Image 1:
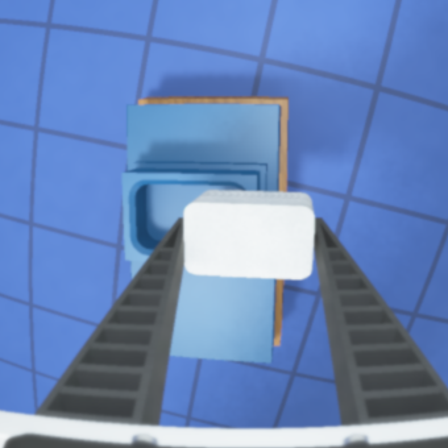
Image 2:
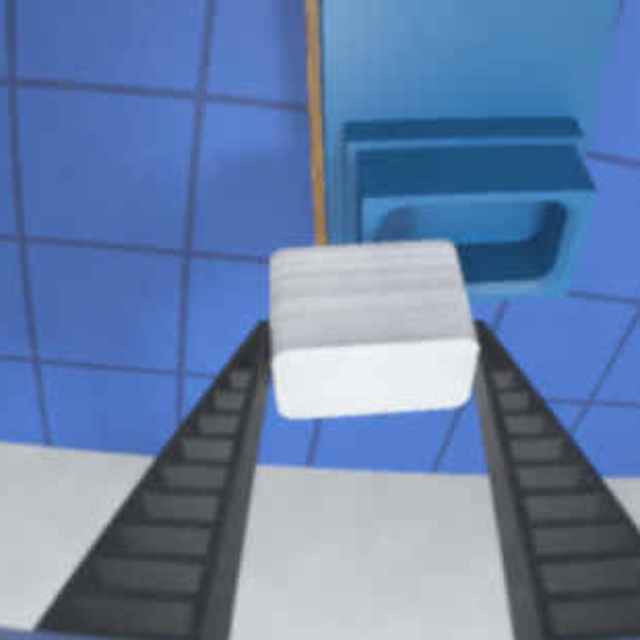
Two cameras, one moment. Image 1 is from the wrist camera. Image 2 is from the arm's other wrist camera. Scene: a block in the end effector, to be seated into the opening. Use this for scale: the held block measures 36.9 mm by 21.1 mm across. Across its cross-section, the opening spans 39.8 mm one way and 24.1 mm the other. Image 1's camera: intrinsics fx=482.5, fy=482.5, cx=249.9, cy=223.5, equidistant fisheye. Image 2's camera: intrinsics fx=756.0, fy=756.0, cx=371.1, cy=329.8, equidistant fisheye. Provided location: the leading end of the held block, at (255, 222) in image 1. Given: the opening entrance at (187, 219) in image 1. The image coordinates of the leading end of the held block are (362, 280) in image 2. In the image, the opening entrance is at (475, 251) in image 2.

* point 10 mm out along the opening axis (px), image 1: (180, 225)
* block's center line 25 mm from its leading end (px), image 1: (247, 241)
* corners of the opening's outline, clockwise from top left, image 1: (133, 184), (244, 187), (243, 255), (135, 250)
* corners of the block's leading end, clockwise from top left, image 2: (268, 248), (456, 238), (446, 308), (277, 319)
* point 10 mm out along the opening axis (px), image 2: (484, 286)
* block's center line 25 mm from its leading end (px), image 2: (375, 379)
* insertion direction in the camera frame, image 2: [-0.10, -0.77, 0.63]
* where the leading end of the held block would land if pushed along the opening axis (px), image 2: (360, 261)
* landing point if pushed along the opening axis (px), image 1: (257, 219)

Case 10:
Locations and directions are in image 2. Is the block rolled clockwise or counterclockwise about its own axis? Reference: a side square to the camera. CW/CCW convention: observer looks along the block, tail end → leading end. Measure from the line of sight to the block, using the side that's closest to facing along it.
clockwise

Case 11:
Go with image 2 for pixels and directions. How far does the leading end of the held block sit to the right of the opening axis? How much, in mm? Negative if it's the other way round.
-24.1

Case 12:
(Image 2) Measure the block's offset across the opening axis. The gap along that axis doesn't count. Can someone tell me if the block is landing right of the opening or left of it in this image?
It's landing left of it.

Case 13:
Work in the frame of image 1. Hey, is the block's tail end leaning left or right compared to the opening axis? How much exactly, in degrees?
0°
